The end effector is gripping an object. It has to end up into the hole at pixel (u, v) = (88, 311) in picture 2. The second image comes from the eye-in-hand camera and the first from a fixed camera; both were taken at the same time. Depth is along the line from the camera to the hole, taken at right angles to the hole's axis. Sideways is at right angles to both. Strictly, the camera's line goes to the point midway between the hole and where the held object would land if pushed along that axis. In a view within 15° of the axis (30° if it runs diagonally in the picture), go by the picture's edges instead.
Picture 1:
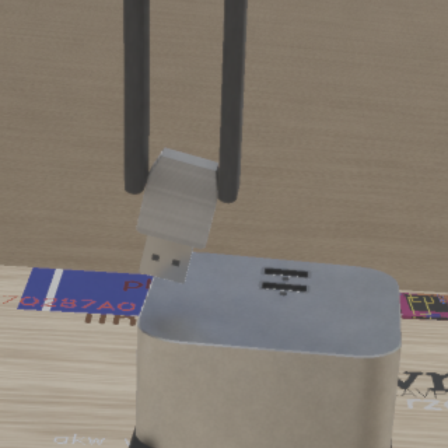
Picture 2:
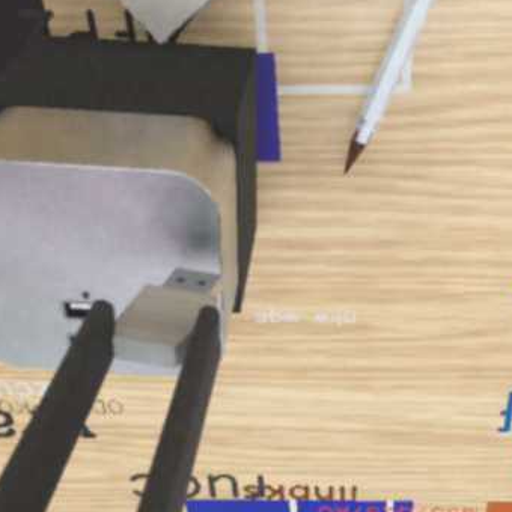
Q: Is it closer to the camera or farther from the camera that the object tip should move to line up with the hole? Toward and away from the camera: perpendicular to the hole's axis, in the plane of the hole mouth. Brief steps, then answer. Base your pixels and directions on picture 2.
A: Picture 2: tip at (199, 278), hole at (88, 311)
Picture 1: tip at (162, 275), hole at (284, 287)
Let g be the gap along the axis, d the offset away from picture 2's camera, and s the offset to the right in picture 2
s ≈ 23.1 mm
In picture 2 it looks -17.6 mm out along the axis: 0.63 g + 0.77 d - 0.06 s = -17.6
In picture 1 it looks 0.8 mm out along the axis: 0.92 g + 0.35 d + 0.14 s = 0.8
Solving: g = 7.8 mm, d = -27.4 mm
Answer: Farther

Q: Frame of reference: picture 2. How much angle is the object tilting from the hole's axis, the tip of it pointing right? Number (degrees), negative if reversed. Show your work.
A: Tip at (199, 278)
30 mm back along its center line: (152, 342)
If it were straight, that would be at (178, 355)
The difference has a component of 29.3 px left
At about 4.7 px/mm, that's 29.3 / 4.7 = 6.2 mm
Its back end leans asin(6.2 / 30) = 12° that way, so its tip points right
Answer: 12

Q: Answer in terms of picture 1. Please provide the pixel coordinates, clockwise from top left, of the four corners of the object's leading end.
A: (140, 265), (186, 277), (184, 284), (138, 272)

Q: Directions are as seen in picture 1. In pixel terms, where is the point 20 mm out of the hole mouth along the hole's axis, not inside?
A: (288, 220)

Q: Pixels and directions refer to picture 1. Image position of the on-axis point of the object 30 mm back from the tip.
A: (186, 174)

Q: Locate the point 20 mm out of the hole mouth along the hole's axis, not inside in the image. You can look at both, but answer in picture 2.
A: (67, 358)

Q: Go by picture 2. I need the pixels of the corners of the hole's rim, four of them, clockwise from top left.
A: (63, 302), (111, 304), (113, 320), (66, 317)

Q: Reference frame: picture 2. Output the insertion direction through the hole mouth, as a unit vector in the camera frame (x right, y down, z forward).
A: [0.03, -0.62, 0.79]

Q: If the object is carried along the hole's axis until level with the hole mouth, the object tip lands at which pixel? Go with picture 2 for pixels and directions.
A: (203, 262)

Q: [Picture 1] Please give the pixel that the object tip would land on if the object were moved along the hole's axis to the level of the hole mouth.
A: (161, 301)
